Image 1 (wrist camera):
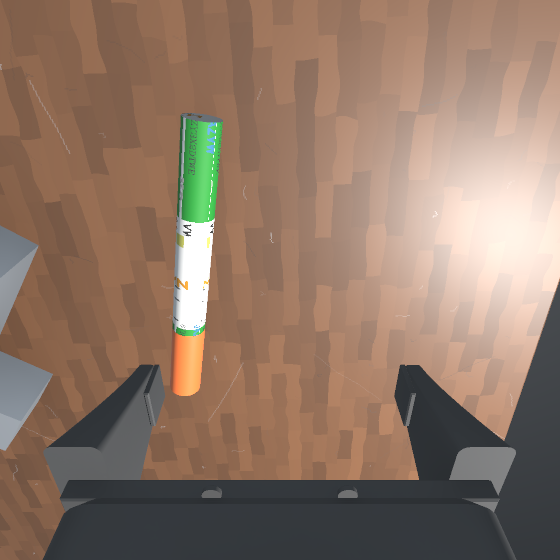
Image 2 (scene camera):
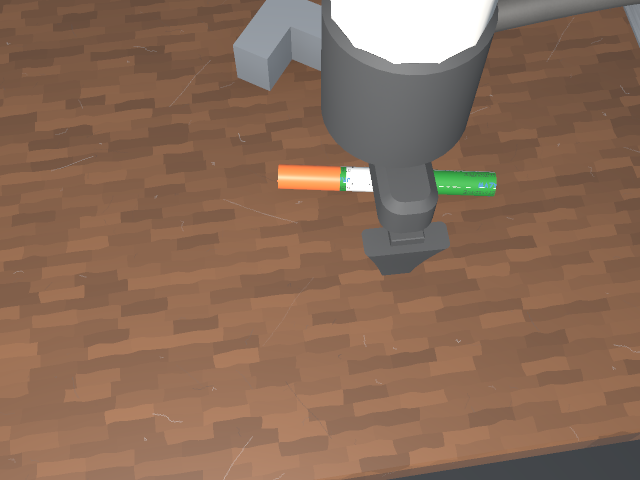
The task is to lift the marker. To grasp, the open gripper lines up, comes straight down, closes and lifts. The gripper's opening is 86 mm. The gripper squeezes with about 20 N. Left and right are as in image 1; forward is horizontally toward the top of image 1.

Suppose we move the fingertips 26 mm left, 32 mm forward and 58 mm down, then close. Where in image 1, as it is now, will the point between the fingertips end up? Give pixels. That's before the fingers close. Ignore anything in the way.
(222, 236)

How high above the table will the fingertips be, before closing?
6 mm

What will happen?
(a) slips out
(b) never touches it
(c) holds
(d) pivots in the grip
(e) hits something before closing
c

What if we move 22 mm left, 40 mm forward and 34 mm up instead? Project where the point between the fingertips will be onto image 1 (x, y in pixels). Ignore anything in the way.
(193, 355)

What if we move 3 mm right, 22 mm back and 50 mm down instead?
(284, 343)

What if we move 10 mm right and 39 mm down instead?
(303, 318)

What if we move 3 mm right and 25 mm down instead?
(286, 337)

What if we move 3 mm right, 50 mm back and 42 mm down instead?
(285, 395)

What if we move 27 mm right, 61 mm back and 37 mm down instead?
(332, 417)

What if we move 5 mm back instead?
(279, 390)

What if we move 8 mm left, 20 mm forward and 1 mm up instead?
(257, 337)
